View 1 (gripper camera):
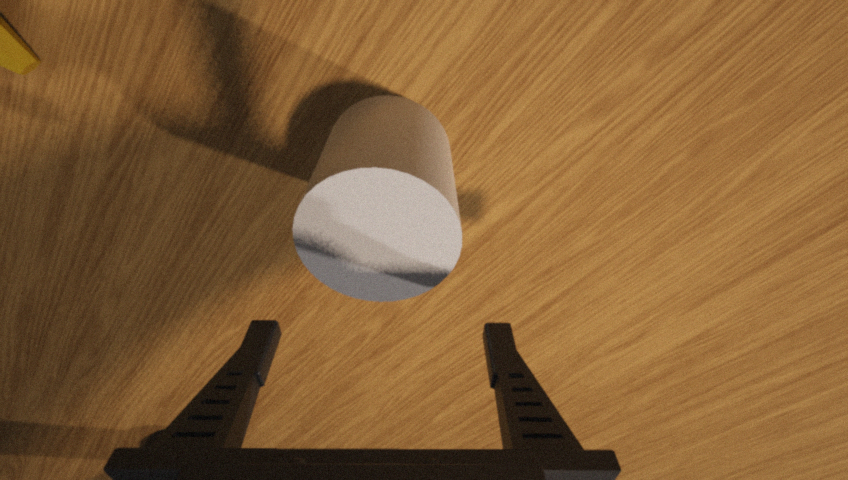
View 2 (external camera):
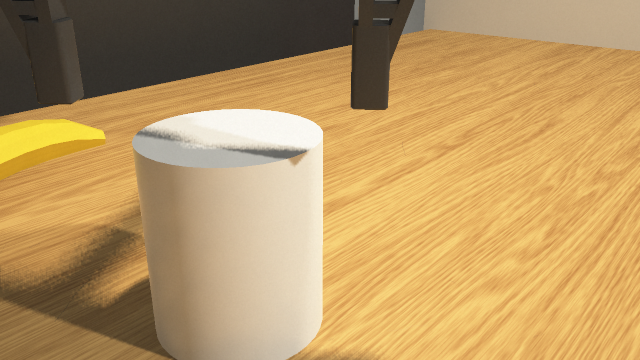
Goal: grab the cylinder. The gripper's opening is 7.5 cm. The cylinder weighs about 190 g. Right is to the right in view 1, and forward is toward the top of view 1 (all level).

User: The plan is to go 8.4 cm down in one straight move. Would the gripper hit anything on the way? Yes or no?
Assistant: Yes
